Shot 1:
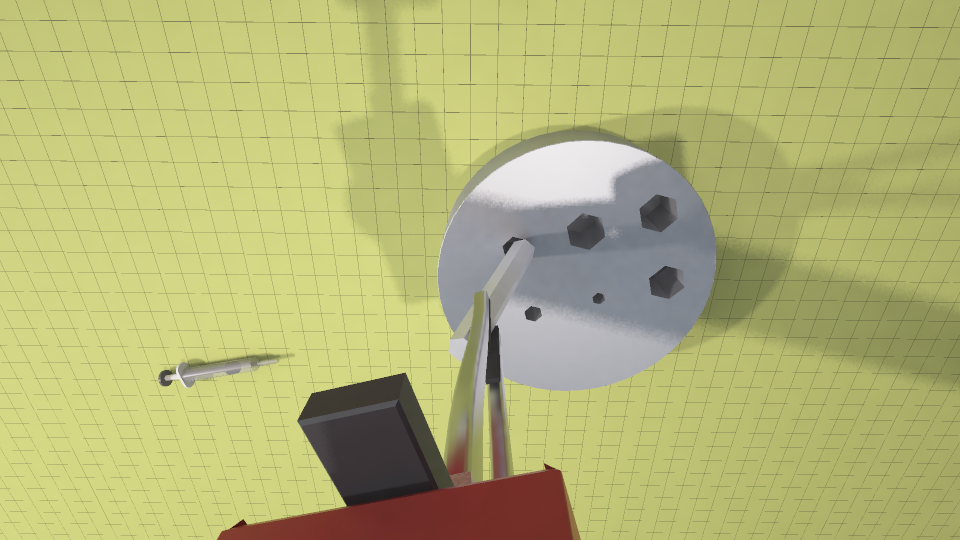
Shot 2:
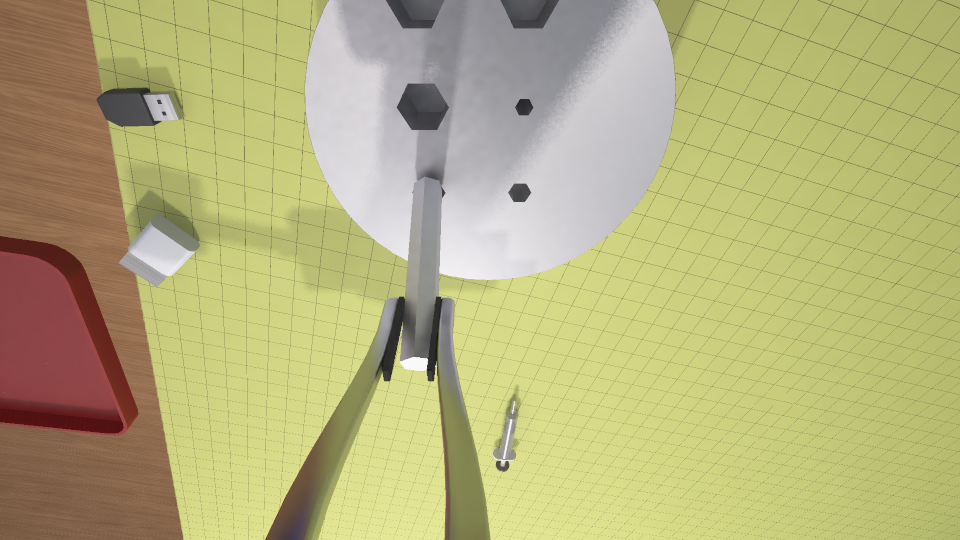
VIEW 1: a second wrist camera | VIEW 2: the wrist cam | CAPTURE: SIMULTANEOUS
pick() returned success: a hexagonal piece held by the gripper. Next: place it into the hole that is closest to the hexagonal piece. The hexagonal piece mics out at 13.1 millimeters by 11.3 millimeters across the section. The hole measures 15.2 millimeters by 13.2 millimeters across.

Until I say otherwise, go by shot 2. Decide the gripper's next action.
Swing the hexagonal piece's tail end 7° to the left and 20° nearer to the camera, pivoting on its tip. Turn it 23° anticlockwise, as seen from its tail end. Shift the hexagonal piece 1 mm to the right and 4 mm further from the camera. Then slide it straight in.
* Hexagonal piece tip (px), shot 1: [523, 249]
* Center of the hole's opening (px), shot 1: [516, 249]
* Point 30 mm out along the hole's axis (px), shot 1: [519, 273]
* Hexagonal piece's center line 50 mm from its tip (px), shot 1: [491, 302]
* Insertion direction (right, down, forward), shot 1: [0.01, -0.42, 0.91]
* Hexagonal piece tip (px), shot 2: [428, 187]
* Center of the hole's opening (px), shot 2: [428, 192]
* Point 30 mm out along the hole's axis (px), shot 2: [421, 225]
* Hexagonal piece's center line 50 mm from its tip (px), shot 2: [422, 282]
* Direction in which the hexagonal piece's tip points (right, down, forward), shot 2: [-0.02, -0.83, 0.56]
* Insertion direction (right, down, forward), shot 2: [0.00, -0.57, 0.82]
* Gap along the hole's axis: 3 mm
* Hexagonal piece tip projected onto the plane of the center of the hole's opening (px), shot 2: [428, 184]
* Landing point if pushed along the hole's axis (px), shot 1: [523, 247]

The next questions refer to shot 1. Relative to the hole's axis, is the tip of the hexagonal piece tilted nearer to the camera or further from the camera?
Nearer

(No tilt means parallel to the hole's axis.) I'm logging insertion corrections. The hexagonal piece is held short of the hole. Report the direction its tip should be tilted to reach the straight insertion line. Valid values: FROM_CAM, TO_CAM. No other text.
FROM_CAM
